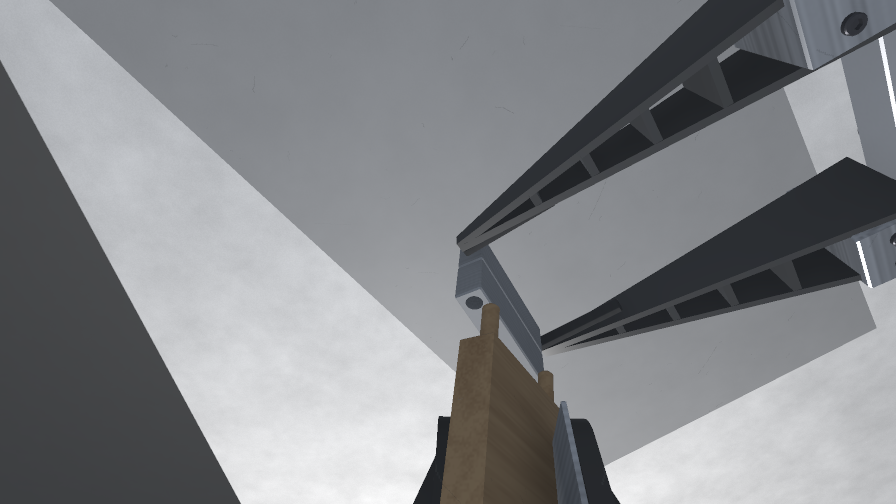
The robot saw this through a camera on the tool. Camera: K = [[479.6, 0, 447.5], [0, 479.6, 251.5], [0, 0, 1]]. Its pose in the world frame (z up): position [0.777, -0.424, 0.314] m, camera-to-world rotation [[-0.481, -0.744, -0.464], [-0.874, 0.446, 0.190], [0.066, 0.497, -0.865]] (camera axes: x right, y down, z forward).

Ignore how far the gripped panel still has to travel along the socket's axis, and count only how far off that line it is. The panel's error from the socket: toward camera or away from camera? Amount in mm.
Toward camera, 4.2 mm.
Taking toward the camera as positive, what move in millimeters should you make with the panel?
-4.2 mm
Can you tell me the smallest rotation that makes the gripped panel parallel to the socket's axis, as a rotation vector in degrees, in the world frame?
[8, 10, -2]
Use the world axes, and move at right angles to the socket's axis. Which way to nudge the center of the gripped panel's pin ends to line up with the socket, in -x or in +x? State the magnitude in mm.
2.1 mm -x
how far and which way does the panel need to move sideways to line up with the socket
4.5 mm left
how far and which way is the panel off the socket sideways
4.5 mm right
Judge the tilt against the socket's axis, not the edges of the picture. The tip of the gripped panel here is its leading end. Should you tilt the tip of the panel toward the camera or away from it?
away
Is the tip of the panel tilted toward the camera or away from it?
toward
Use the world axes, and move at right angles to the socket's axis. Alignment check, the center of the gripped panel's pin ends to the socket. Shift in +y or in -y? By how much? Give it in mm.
5.7 mm +y
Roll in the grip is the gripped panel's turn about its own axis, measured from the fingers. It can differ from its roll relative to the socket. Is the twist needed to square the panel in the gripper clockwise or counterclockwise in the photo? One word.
clockwise
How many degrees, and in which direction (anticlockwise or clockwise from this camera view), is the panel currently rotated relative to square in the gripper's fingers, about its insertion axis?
31°, anticlockwise
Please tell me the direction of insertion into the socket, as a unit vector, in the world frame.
[0.00, -0.17, -0.99]
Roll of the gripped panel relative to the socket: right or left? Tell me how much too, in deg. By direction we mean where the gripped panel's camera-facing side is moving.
0°
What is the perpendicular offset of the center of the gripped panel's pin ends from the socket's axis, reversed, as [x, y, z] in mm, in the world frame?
[-2.1, 5.7, -1.0]
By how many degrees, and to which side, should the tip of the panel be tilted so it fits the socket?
4° to the left
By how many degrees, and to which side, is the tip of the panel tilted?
4° to the right
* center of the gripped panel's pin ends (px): x=520, y=342
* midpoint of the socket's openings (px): x=503, y=345
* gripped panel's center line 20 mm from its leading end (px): x=518, y=419
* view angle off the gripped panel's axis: 58°
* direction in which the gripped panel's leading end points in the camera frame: [0.12, -0.73, 0.67]
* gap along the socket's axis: 3.3 mm
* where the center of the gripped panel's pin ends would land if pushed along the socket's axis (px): x=519, y=333
